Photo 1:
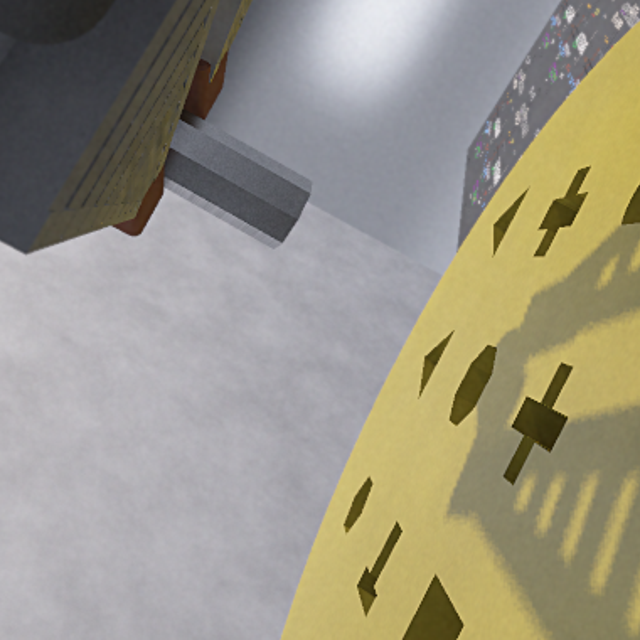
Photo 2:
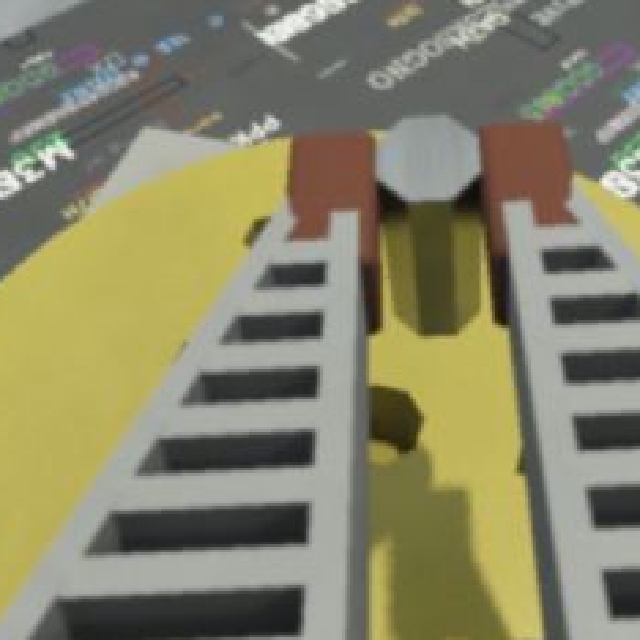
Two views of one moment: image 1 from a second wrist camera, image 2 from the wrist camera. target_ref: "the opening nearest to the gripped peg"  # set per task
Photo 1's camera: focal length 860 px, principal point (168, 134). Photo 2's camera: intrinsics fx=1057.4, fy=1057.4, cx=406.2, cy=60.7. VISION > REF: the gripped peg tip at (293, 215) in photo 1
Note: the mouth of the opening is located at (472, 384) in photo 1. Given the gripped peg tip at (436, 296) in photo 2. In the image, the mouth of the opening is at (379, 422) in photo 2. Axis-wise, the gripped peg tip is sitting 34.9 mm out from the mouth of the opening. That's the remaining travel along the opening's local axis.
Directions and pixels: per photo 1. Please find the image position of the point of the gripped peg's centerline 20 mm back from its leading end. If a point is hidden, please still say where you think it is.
(180, 151)
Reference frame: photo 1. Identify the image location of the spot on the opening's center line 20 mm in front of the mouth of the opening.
(351, 316)
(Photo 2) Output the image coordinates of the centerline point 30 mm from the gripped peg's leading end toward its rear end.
(427, 158)
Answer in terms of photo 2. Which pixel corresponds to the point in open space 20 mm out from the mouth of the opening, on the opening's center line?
(375, 342)
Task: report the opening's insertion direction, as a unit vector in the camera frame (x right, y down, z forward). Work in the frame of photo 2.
[0.01, 0.78, 0.63]
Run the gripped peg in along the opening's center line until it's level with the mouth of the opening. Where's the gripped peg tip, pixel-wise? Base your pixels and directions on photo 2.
(435, 445)
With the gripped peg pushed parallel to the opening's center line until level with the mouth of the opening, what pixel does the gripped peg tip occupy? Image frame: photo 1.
(503, 330)
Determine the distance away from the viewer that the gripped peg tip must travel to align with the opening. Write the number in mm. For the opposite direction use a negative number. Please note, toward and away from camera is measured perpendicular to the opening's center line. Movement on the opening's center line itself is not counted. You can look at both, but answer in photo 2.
+4.0
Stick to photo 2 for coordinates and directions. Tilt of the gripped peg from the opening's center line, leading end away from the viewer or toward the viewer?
Away
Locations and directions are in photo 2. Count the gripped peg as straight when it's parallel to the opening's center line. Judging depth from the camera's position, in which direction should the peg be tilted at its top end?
Away from the camera's position
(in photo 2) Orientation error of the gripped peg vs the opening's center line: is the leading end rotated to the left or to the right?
Right
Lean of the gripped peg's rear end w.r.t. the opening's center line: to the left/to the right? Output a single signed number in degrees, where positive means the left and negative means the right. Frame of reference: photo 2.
+2.5
